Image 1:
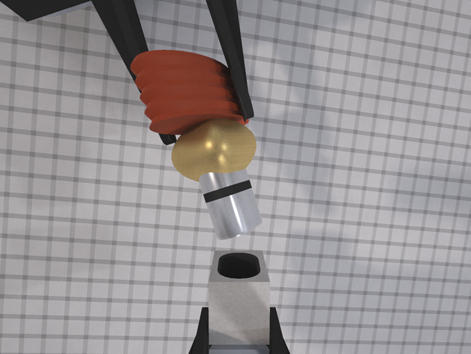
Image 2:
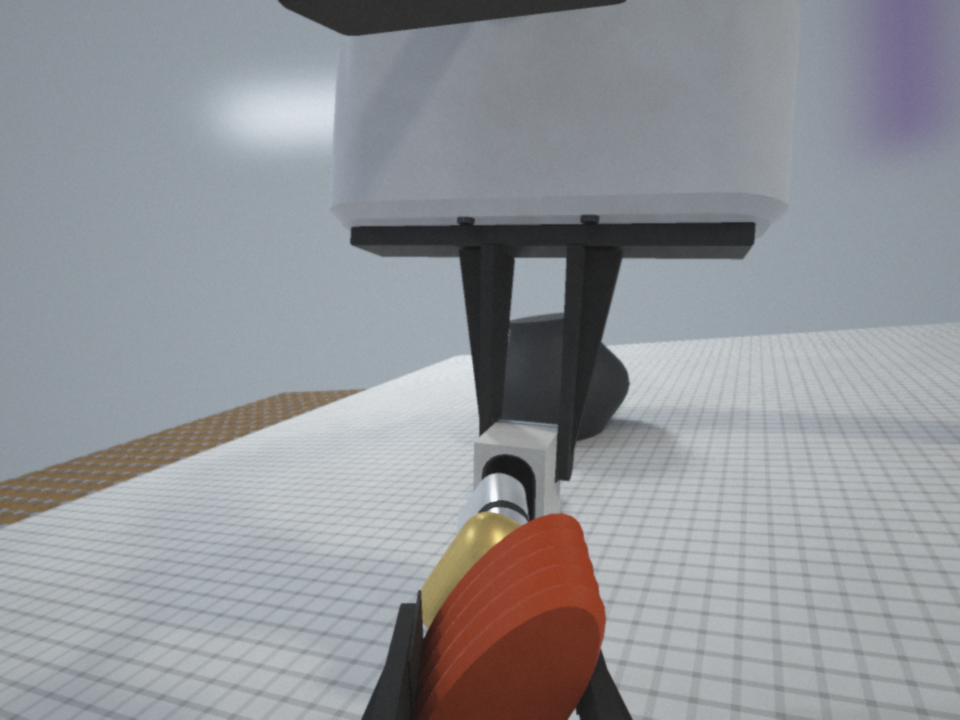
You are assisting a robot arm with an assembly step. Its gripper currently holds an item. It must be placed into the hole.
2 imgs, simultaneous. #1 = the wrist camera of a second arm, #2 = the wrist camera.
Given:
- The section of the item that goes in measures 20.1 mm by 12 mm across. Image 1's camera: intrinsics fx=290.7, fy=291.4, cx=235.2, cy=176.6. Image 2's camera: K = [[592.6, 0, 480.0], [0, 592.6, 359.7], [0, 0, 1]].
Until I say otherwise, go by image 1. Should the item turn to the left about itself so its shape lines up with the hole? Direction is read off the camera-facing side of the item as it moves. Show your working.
Across its tip, its midline runs from (228, 233) to (254, 227)
Matched to the hole, that would run from (225, 235) to (256, 225)
So it's rolled about 32° to the left
=> No
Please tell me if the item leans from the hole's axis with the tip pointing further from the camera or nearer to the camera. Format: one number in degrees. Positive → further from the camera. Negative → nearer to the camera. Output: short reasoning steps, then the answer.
If it were straight, the item would be seen about 73° from end-on
It's seen about 82° from end-on
Its back end leans 82 - 73 = 9° further from the camera, so its tip points nearer to the camera
=> -9
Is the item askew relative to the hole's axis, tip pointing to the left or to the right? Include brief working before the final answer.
Tip at (241, 230)
50 mm back along its center line: (198, 95)
If it were straight, that would be at (241, 83)
The difference has a component of 44.7 px to the left
At about 2.9 px/mm, that's 44.7 / 2.9 = 15.4 mm
Its back end leans asin(15.4 / 50) = 18° that way, so its tip points to the right
=> Right
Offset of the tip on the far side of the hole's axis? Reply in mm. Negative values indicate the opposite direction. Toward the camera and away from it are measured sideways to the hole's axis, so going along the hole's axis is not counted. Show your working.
Image 1: tip at (241, 230), hole at (238, 264)
Image 2: tip at (491, 506), hole at (508, 495)
Let g be the gap along the axis, d the offset away from image 1's camera, and s the offset to the right in image 1
s ≈ 0.8 mm
In image 1 it looks 11.2 mm out along the axis: 0.92 g + 0.39 d = 11.2
In image 2 it looks 4.7 mm out along the axis: 0.45 g + 0.76 d + 0.46 s = 4.7
Solving: g = 13.0 mm, d = -2.0 mm
=> -2.0
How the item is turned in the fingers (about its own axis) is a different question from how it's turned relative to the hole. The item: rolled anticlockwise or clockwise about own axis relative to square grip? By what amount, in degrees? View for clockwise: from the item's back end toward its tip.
32 degrees clockwise
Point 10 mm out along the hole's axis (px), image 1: (238, 237)
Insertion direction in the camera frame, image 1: [0.00, 0.99, 0.11]
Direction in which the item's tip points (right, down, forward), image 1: [0.31, 0.95, -0.03]
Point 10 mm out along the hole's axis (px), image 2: (497, 510)
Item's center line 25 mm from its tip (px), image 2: (492, 572)
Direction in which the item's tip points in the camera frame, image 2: [0.00, -0.30, 0.95]
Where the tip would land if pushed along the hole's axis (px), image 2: (505, 487)
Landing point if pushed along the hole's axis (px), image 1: (241, 266)
